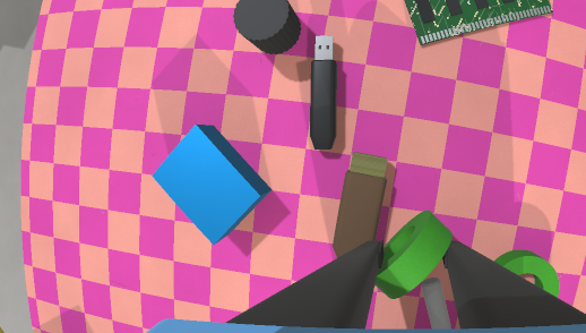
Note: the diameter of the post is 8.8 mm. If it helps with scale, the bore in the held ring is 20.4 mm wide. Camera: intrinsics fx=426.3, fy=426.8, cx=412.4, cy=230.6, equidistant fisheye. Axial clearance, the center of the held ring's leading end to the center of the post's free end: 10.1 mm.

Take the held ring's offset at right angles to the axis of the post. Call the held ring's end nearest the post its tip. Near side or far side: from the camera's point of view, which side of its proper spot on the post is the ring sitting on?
Near side

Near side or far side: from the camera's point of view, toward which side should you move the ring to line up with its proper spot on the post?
Far side

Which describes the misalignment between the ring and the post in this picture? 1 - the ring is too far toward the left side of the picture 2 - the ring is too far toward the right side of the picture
1

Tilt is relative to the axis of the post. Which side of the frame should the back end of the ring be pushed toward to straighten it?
Right

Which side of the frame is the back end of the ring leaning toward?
Left

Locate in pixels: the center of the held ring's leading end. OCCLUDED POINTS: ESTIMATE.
[419, 264]

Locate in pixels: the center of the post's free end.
[430, 280]

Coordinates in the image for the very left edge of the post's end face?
[422, 282]

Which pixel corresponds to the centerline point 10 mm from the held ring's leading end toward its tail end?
[402, 248]

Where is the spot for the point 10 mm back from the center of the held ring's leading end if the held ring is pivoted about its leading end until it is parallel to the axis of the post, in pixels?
[414, 241]

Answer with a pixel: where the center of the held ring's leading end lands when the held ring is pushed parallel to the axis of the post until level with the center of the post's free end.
[425, 286]
